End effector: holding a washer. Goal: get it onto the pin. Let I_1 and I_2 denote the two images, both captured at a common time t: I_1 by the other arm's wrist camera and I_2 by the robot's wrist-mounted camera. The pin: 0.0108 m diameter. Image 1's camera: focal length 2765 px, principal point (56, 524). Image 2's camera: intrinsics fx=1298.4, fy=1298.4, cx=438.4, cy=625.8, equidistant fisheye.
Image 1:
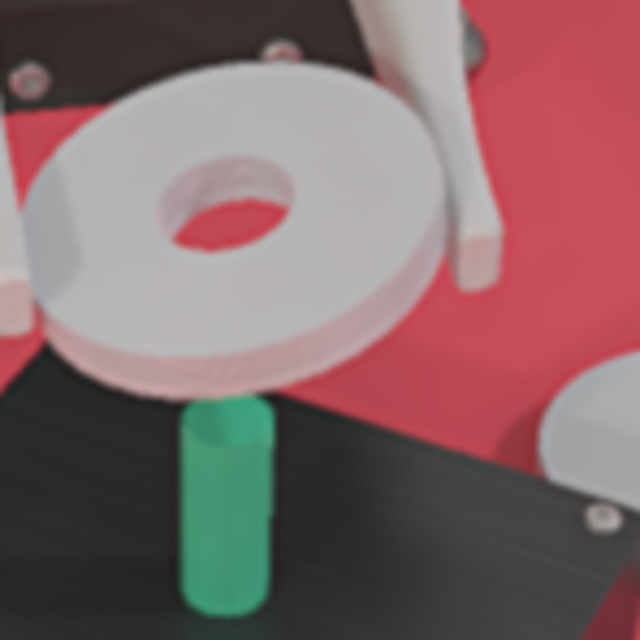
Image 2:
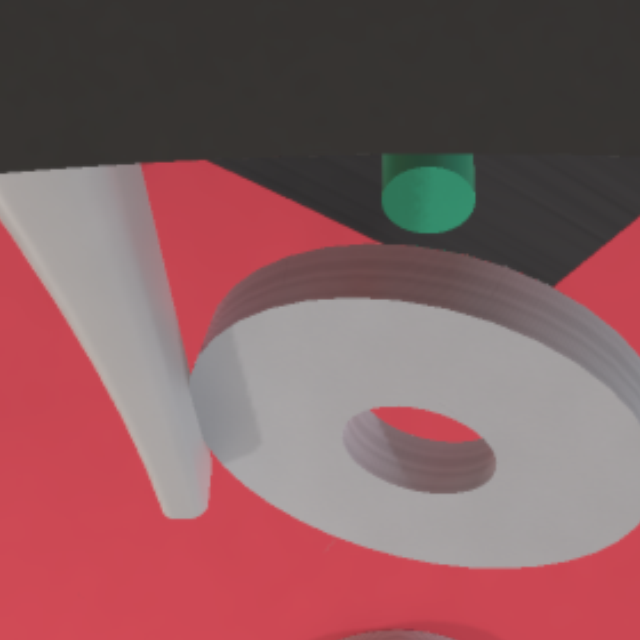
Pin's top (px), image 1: (228, 418)
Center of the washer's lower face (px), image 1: (235, 246)
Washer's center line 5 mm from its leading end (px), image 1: (227, 214)
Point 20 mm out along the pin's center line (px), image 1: (230, 289)
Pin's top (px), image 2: (428, 200)
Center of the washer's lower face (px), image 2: (432, 398)
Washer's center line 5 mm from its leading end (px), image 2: (422, 438)
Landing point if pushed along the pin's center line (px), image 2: (430, 213)
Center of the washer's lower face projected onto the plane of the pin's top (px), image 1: (232, 429)
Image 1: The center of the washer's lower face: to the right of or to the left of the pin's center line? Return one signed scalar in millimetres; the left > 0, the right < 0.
-0.6
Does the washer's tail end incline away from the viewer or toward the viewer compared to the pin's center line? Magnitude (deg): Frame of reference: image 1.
6° toward
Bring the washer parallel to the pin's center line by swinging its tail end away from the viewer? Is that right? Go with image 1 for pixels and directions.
Yes
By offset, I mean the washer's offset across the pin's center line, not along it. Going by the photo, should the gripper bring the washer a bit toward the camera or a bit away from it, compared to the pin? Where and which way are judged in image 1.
A bit away from the camera, 2.0 mm.
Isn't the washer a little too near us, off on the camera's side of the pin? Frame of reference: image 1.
Yes
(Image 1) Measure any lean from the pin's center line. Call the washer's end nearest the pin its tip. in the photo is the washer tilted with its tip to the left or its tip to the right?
right
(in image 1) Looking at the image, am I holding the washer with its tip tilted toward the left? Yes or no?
No
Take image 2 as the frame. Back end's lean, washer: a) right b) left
b
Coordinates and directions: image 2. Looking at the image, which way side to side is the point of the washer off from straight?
Right
